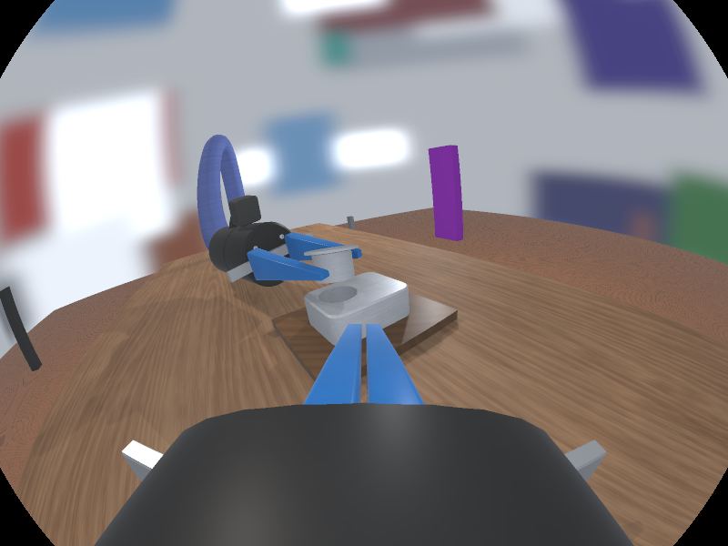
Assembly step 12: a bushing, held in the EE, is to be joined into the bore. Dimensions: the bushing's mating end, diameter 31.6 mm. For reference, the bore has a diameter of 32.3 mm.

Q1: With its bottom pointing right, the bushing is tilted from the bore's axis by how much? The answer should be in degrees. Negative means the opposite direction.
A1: -0.8
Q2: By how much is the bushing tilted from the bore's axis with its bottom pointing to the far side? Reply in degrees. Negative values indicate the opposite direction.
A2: -10.4
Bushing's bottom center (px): [335, 278]
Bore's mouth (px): [337, 293]
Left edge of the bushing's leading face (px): [315, 281]
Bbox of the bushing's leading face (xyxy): [315, 274, 354, 283]
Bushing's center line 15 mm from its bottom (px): [332, 260]
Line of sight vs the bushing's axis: 80.4°
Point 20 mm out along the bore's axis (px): [333, 270]
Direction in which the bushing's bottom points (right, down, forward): [0.13, 0.98, 0.16]
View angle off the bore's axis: 66.6°
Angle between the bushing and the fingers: 83.3°
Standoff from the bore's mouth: 13.3 mm
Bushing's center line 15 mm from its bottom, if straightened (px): [332, 260]
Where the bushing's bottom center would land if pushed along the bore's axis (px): [337, 293]
